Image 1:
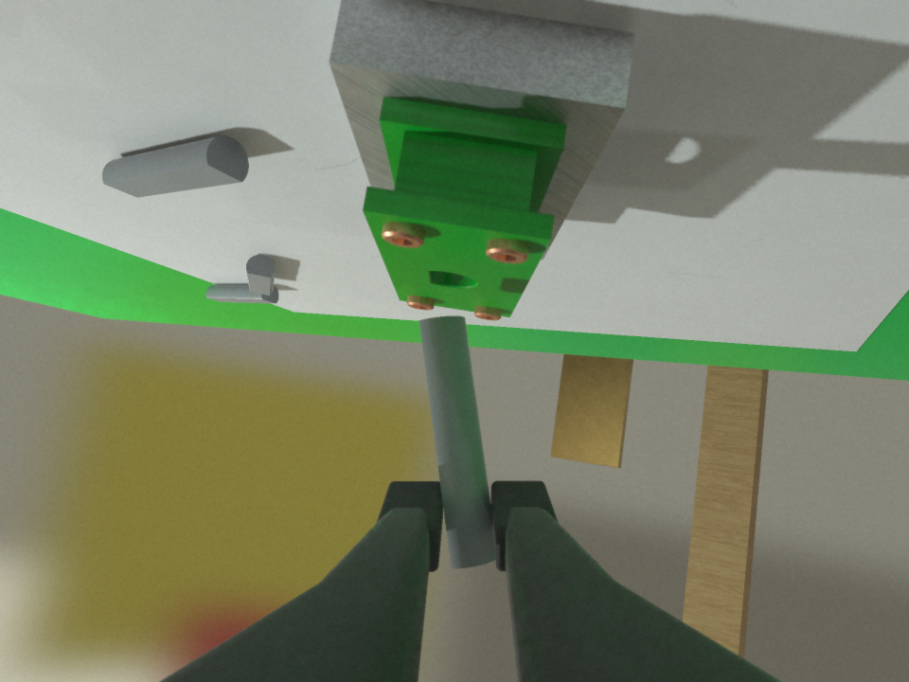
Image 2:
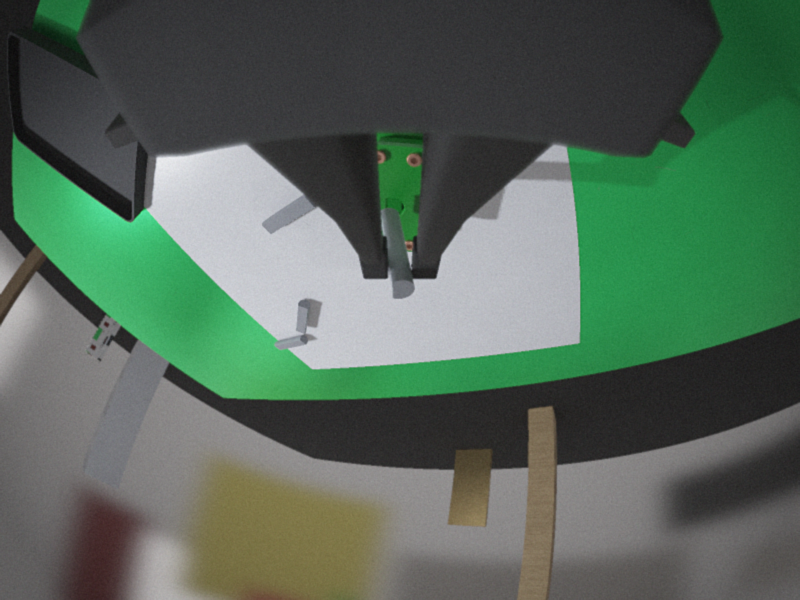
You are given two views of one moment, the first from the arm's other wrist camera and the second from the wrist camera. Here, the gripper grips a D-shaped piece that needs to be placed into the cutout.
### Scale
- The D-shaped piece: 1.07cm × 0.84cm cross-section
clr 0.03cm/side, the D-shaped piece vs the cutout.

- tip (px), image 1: (437, 321)
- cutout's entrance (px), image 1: (447, 279)
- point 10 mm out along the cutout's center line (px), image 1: (439, 330)
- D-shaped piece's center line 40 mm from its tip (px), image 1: (465, 536)
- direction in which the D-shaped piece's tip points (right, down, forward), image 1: [-0.14, -0.98, 0.12]
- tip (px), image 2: (388, 217)
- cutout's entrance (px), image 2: (392, 207)
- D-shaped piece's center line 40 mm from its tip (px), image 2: (399, 281)
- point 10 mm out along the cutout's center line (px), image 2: (388, 219)
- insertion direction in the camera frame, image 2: [0.16, -0.77, 0.62]
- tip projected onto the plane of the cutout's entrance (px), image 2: (391, 207)
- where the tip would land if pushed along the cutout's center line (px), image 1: (444, 279)
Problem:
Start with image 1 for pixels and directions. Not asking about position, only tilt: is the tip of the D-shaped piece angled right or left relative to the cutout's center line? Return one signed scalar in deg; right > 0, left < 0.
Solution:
-17
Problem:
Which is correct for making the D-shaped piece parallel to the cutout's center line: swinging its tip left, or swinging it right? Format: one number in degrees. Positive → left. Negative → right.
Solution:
-17
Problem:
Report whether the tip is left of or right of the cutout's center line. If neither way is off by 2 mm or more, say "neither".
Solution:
neither
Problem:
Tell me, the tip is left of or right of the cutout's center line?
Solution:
left
